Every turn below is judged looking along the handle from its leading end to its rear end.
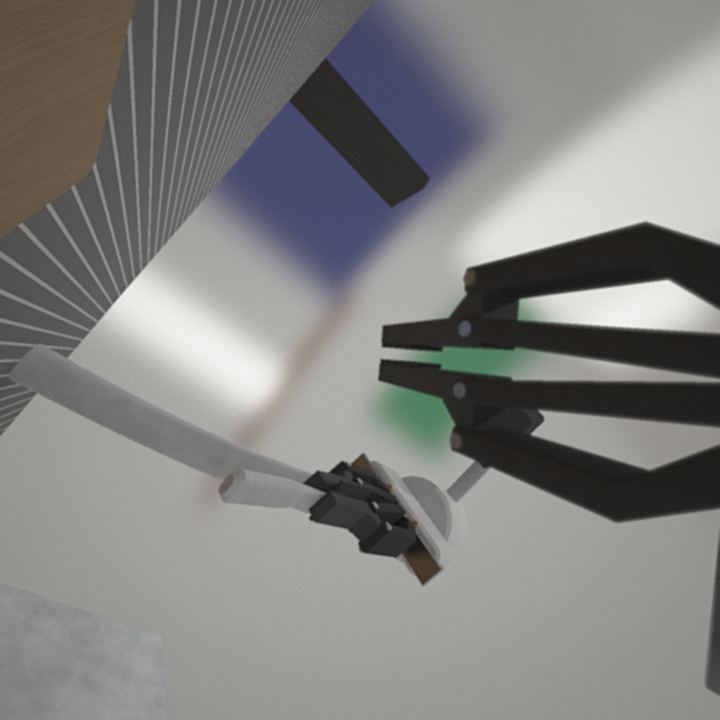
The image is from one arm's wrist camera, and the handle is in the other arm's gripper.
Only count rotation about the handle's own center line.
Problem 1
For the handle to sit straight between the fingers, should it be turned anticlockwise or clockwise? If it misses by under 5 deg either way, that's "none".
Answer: clockwise
